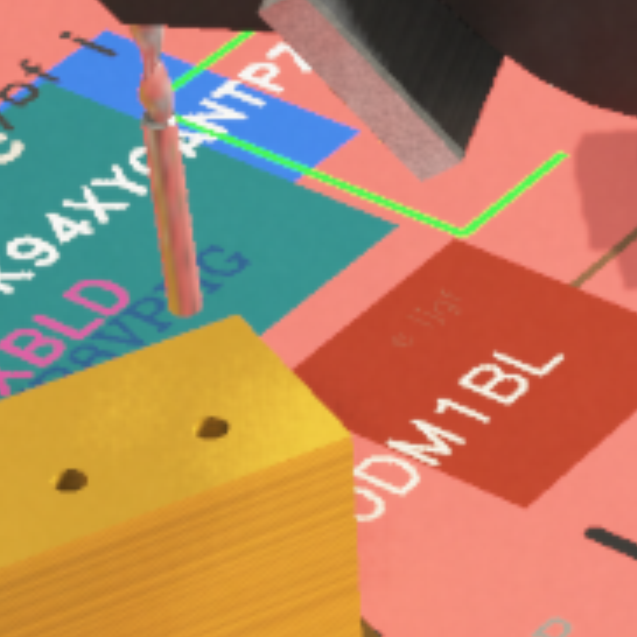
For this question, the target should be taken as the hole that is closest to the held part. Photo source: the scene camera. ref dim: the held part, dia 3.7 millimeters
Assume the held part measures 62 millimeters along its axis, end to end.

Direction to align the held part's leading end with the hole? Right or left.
Right
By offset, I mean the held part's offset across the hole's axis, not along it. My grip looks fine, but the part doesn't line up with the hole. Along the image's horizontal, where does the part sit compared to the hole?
To the left of it.
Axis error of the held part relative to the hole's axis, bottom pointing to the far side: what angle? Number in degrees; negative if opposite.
7.9
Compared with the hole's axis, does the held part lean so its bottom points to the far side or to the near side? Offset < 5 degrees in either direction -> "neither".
Far side
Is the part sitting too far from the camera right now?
No
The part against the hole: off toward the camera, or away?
toward the camera
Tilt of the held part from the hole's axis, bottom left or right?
Right
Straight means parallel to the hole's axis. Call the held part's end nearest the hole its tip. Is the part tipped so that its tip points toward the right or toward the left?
Its tip points toward the right.
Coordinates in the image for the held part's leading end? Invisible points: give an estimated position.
(185, 307)
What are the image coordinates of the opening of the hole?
(211, 428)
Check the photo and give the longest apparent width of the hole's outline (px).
36
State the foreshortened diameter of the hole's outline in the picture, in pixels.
22
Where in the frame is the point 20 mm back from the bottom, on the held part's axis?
(166, 172)
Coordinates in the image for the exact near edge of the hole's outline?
(211, 439)
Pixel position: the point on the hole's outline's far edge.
(210, 417)
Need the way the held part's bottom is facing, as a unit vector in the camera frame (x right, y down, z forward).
[0.08, 0.68, 0.73]
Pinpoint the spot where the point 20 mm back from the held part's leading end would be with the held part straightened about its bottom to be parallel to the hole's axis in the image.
(173, 155)
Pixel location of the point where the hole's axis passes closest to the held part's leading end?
(201, 294)
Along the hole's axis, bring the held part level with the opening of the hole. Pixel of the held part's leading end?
(195, 442)
